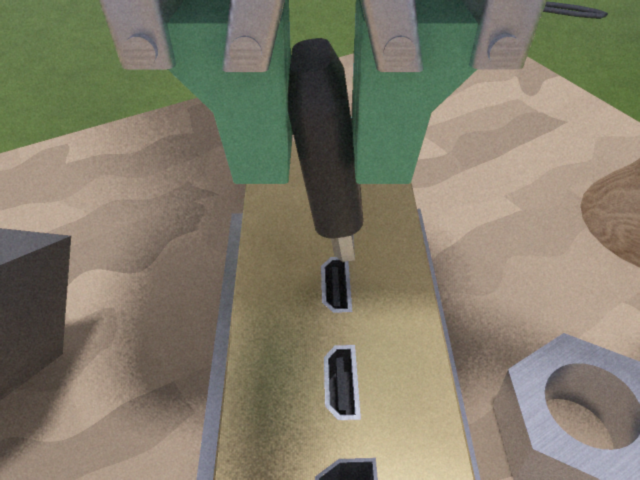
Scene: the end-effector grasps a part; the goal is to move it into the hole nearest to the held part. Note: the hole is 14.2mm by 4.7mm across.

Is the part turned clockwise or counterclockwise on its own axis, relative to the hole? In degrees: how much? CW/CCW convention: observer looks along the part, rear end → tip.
clockwise, 1°

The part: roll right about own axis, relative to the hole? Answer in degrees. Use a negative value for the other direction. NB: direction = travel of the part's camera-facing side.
-1

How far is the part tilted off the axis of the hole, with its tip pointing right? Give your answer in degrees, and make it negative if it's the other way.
8

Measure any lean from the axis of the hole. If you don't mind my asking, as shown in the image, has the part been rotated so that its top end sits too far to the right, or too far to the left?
Its top end sits 8° too far to the left.

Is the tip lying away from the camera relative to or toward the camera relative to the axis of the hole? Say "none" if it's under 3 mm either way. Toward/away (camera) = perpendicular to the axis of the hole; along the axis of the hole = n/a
away

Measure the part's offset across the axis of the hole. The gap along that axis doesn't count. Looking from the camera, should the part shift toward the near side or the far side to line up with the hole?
Near side

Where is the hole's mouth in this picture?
(335, 283)

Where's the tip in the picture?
(343, 238)

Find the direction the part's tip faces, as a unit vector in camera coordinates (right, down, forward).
[0.15, 0.69, 0.71]

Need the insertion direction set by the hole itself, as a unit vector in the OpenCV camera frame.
[0.01, 0.70, 0.71]

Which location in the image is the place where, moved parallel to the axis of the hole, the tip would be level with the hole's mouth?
(343, 259)

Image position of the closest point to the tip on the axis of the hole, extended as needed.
(336, 263)

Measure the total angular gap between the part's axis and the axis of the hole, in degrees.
8°
